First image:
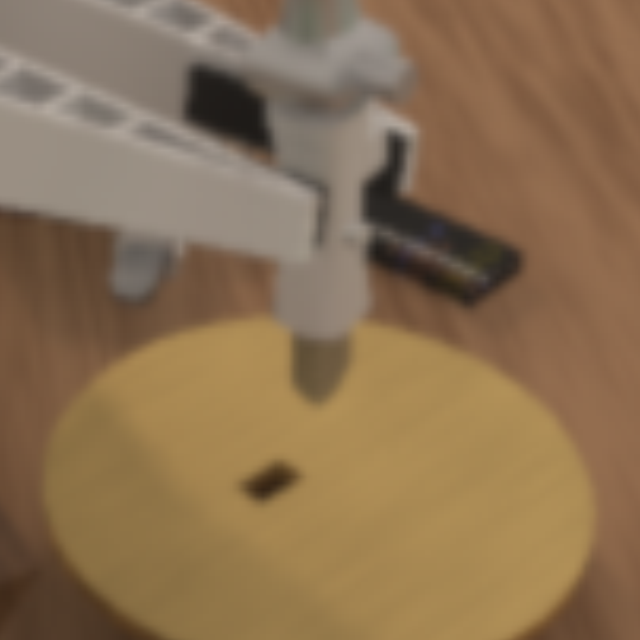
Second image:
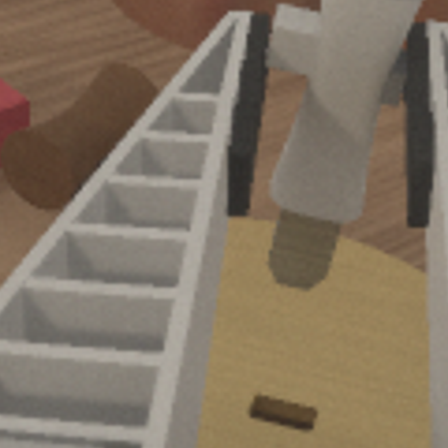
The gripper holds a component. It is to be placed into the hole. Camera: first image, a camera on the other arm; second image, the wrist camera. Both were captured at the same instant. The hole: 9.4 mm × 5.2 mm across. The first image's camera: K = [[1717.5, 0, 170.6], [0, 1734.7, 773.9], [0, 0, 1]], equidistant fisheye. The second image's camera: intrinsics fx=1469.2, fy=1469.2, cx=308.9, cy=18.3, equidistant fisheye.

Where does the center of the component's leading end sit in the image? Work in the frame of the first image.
(321, 396)

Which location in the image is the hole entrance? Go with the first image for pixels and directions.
(270, 481)

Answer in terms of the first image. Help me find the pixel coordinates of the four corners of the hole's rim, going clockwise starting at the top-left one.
(236, 486), (280, 459), (305, 476), (261, 504)

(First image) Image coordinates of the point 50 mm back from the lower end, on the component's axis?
(320, 88)

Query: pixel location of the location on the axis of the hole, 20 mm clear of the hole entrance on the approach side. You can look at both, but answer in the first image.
(278, 372)

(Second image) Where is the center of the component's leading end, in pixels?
(292, 282)

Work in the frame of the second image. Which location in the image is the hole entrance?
(283, 413)

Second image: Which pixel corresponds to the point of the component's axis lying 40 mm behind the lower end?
(359, 35)

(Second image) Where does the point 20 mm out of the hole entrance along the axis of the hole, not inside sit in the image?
(298, 304)

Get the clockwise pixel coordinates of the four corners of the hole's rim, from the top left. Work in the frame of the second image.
(256, 393), (319, 409), (311, 432), (246, 416)

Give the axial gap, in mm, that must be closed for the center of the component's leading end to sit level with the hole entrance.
18 mm

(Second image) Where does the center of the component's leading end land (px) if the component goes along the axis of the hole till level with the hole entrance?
(279, 381)

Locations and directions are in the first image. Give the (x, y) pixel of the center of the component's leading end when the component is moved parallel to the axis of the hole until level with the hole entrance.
(312, 496)

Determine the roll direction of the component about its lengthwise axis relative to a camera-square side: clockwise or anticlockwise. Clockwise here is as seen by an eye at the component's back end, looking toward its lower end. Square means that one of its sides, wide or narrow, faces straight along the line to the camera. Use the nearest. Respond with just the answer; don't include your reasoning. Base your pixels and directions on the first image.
clockwise

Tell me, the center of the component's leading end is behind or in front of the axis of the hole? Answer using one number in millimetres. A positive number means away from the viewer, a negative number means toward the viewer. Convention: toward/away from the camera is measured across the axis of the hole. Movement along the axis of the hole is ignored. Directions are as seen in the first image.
-3

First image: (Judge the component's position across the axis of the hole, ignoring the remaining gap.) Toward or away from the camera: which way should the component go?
Away from the camera

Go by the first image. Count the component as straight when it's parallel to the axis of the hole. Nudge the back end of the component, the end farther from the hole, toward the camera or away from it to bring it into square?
Away from it

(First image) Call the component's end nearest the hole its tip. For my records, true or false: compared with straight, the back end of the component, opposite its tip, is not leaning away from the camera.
True

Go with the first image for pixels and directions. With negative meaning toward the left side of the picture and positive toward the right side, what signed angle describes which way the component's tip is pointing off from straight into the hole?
+4°

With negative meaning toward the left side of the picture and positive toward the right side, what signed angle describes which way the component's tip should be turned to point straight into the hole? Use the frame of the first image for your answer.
-4°

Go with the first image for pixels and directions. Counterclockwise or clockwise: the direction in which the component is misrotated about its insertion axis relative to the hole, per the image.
counterclockwise

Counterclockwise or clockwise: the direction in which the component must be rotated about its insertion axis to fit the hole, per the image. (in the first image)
clockwise
